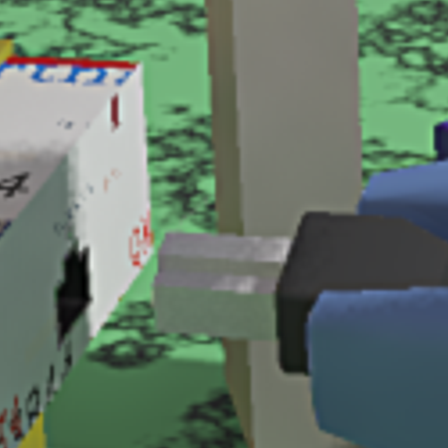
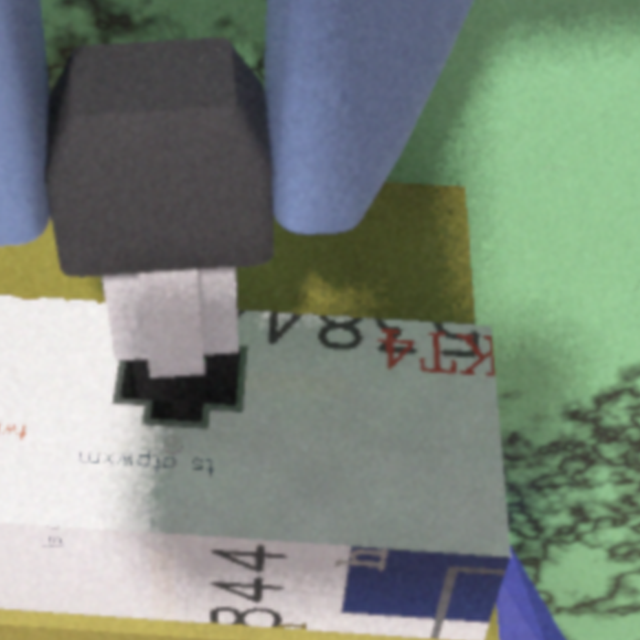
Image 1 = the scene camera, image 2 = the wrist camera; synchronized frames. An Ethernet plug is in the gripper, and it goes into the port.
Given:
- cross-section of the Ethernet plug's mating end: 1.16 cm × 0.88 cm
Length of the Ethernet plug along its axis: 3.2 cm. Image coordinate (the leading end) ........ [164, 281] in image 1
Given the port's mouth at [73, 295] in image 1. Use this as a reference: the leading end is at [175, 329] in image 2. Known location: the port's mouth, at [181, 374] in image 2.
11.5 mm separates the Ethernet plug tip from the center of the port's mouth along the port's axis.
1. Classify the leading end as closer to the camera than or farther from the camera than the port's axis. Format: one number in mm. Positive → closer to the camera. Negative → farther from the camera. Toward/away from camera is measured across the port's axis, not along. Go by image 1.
1
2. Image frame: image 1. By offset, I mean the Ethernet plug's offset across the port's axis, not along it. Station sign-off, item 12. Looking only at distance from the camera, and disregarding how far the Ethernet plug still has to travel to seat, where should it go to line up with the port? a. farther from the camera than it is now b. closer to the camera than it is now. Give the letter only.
a
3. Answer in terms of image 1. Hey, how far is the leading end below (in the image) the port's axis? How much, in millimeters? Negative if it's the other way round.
-3
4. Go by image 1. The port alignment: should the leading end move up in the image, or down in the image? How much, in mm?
down, 3 mm
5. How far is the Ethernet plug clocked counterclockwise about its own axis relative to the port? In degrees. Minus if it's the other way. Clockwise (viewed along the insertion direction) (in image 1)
8
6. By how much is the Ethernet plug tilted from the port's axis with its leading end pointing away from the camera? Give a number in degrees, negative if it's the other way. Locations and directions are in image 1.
-3
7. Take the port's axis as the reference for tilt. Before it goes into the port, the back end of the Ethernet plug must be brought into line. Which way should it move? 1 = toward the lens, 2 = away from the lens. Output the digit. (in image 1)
1
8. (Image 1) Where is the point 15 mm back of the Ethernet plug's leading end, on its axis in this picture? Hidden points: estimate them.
[291, 291]
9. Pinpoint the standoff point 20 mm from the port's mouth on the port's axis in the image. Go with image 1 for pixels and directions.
[236, 310]
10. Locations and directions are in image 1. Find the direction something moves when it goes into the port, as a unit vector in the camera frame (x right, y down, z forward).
[-0.89, -0.07, 0.44]
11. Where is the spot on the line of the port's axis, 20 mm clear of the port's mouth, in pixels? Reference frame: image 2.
[178, 248]
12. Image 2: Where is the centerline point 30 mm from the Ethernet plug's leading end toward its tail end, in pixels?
[154, 97]
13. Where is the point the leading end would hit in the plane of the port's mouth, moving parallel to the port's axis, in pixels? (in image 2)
[177, 398]
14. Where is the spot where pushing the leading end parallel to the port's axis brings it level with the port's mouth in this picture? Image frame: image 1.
[71, 273]
